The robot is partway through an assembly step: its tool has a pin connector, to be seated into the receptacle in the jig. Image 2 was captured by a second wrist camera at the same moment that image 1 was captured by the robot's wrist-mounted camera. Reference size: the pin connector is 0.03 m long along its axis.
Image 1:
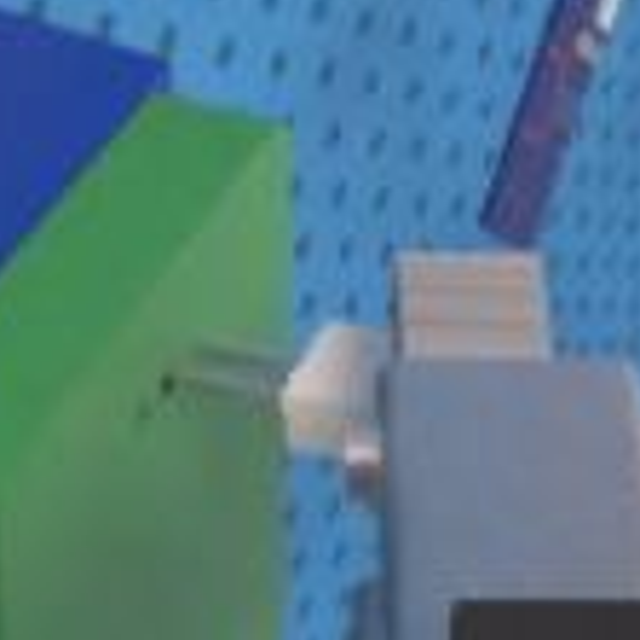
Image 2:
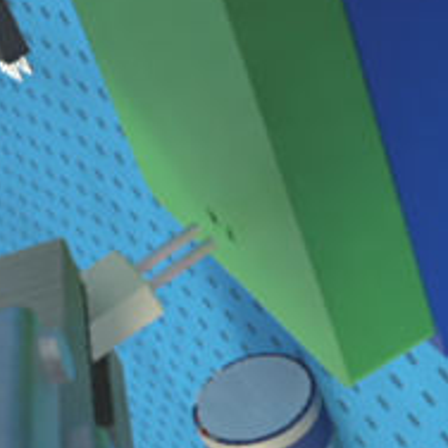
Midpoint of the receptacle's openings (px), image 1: (155, 399)
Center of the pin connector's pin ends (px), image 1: (185, 360)
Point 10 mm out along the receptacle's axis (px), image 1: (294, 437)
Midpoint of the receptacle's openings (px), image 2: (220, 225)
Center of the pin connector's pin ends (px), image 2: (206, 233)
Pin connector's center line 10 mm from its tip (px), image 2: (129, 287)
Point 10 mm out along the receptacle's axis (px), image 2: (139, 273)
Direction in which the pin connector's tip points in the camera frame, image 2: [0.82, -0.57, 0.04]
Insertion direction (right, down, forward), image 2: [0.86, -0.50, 0.10]
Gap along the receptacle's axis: 1 mm
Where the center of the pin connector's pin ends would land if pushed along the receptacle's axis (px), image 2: (215, 228)
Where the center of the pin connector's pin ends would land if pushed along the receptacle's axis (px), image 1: (170, 356)
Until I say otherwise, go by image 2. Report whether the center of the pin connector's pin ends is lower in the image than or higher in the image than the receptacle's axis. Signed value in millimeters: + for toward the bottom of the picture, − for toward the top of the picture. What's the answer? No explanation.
0
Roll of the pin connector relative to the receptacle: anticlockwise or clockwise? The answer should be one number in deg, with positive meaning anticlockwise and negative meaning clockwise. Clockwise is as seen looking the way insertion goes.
+2
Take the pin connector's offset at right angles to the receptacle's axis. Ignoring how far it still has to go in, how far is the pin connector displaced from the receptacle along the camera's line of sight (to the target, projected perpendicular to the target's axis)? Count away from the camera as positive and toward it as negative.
+3 mm
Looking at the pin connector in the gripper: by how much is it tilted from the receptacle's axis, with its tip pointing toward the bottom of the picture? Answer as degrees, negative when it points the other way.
-4
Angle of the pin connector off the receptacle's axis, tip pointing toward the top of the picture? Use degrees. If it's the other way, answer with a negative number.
+4
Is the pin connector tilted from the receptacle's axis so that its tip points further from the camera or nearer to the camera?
Nearer
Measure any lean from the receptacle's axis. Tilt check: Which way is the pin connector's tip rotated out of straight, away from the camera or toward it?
The tip is rotated 3° toward the camera.
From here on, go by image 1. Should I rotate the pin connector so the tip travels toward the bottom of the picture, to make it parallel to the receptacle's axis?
No
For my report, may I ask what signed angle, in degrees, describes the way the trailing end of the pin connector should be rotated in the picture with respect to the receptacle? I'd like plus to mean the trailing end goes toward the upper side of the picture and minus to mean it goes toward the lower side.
-4°
